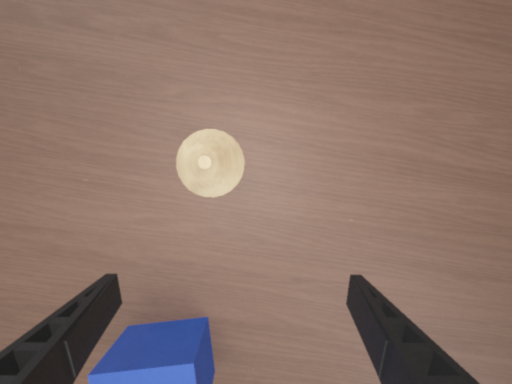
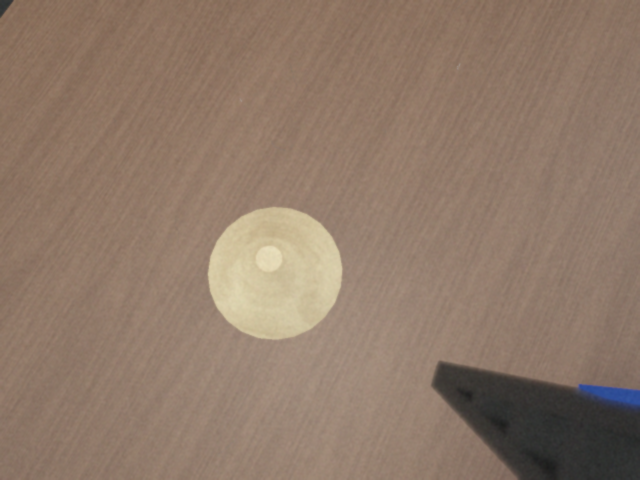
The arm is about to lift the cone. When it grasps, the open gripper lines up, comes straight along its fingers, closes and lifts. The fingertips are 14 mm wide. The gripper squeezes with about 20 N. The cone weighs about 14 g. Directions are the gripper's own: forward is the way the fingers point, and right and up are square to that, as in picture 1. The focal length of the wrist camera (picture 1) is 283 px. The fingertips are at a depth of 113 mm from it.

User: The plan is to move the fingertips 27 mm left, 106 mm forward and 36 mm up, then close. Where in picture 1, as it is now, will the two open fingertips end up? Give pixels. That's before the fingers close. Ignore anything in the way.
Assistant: [141, 149] and [269, 150]

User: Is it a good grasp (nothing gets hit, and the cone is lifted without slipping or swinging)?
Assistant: No.
